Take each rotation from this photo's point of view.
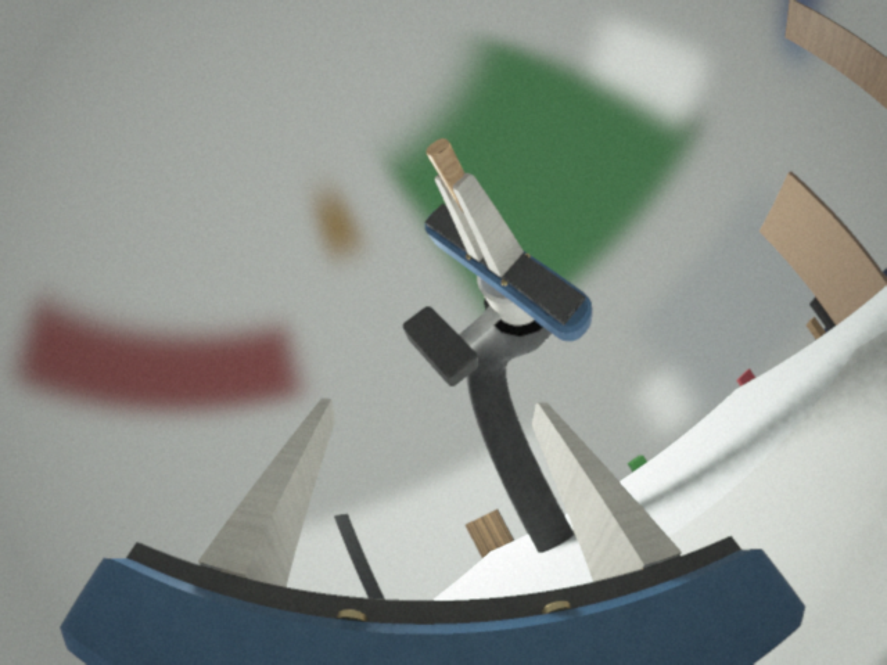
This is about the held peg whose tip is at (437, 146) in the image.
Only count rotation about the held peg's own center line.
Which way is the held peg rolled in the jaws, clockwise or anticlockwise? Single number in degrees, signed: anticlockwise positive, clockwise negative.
-15.3
